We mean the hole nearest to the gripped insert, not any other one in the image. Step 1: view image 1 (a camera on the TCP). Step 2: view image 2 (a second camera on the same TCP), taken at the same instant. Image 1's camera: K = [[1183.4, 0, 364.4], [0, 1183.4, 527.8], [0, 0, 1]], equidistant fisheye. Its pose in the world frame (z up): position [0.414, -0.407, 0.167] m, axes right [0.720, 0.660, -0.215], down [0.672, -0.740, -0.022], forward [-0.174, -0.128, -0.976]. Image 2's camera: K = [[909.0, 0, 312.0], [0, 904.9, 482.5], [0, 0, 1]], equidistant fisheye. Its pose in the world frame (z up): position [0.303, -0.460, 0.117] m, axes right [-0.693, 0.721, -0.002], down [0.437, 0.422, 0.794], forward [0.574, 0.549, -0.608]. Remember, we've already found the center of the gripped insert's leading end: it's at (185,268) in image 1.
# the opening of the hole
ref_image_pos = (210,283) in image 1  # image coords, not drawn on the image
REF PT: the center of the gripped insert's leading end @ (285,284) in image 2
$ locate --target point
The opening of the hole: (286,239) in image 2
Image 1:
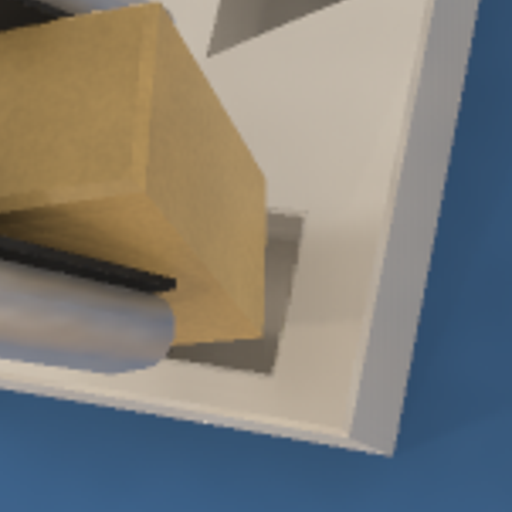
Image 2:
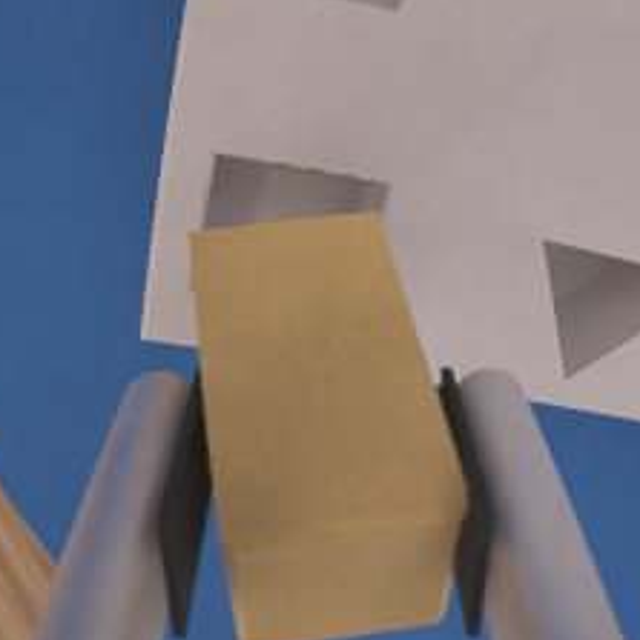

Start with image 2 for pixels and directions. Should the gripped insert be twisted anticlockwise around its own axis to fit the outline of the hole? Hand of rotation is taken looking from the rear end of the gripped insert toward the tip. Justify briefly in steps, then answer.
Across its tip, its midline runs from (205,294) to (363,276)
Matched to the hole, that would run from (206,280) to (360,289)
So it's rolled about 13° anticlockwise
Final answer: no
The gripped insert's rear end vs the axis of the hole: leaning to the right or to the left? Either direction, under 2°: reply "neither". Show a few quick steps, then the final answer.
Tip at (285,284)
30 mm back along its center line: (327,496)
If it were straight, that would be at (277,494)
The difference has a component of 50.2 px to the right
At about 10.75 px/mm, that's 50.2 / 10.75 = 4.7 mm
Its rear end leans asin(4.7 / 30) = 9° that way, so its tip points to the left
Final answer: right
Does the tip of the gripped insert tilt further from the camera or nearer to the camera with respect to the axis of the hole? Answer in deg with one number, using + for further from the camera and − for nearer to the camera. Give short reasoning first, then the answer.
If it were straight, the gripped insert would be seen about 40° from end-on
It's seen about 42° from end-on
Its rear end leans 42 - 40 = 2° further from the camera, so its tip points nearer to the camera
Final answer: -2
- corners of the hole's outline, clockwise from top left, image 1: (154,198), (302,215), (270,374), (122,351)
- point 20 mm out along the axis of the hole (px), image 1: (149,244)
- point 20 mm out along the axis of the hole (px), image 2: (282,353)
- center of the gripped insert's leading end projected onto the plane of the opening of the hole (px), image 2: (286,239)
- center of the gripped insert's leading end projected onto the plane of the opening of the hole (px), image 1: (210,283)
